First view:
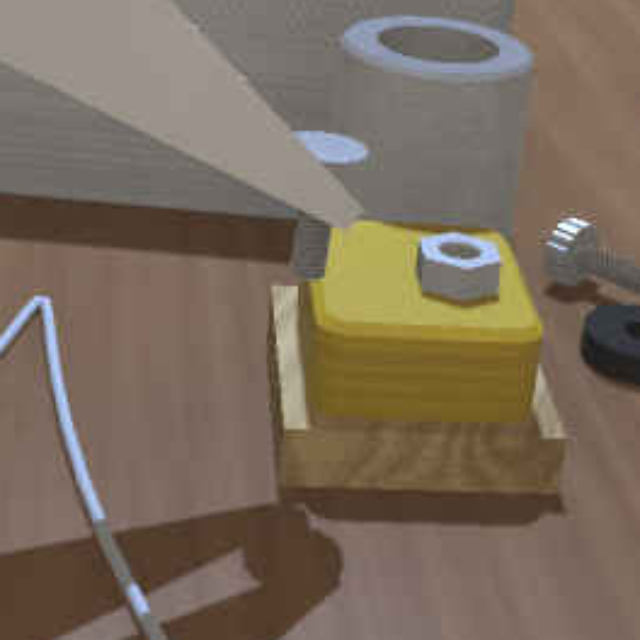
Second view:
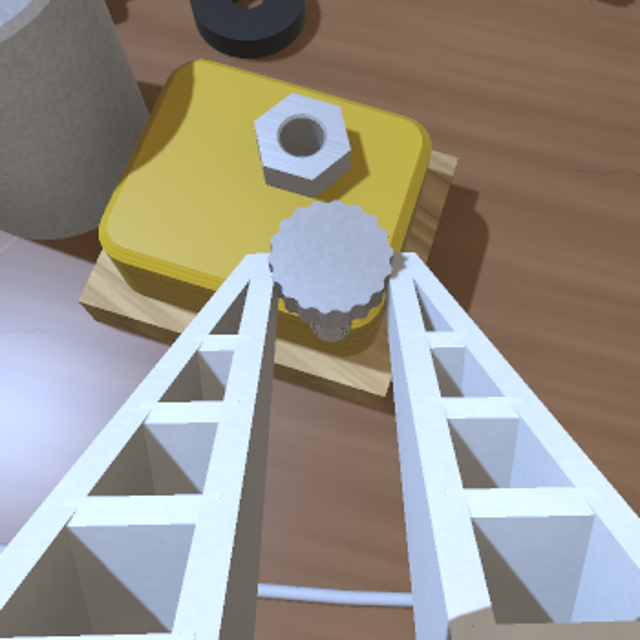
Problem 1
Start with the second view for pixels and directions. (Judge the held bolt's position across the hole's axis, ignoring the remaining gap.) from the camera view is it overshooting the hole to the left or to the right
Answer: to the right
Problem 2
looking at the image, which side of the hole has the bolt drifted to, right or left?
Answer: right
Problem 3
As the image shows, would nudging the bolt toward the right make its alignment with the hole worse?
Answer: Yes
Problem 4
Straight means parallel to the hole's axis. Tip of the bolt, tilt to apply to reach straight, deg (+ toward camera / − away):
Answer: -2°
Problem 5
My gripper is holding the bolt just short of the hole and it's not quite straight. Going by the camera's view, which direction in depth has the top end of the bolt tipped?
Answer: Away from the camera
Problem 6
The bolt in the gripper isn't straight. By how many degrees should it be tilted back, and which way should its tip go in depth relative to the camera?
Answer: 2°, tip away from the camera
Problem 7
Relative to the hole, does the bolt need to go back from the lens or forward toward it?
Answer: Back from the lens, 30.6 mm.
